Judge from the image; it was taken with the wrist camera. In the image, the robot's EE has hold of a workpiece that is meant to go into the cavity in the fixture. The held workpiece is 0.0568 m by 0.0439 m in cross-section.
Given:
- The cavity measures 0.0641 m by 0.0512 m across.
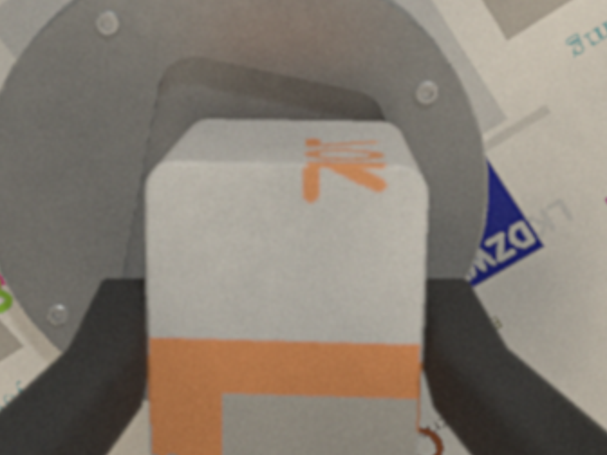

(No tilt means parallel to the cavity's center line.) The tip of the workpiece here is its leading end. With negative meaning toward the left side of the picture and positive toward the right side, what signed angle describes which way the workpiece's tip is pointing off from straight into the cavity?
+3°
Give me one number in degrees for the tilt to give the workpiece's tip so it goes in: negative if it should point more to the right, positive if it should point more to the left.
+3°
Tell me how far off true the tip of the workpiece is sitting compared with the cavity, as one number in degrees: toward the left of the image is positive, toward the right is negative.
-3°
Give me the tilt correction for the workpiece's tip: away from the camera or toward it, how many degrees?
Toward the camera, 11°
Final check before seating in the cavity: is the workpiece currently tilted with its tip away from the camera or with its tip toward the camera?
It is tilted with its tip 11° away from the camera.
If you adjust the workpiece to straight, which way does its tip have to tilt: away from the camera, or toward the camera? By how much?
Toward the camera, 11 degrees
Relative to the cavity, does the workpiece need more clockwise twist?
Yes.
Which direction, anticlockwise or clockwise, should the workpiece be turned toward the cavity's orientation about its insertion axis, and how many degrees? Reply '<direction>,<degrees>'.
clockwise,13
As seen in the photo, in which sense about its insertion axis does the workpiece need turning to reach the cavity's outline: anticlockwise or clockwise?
clockwise
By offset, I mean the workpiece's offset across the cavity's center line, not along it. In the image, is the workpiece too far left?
No
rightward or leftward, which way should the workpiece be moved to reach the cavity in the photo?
leftward
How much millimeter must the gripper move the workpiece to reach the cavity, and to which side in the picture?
9.3 mm to the left
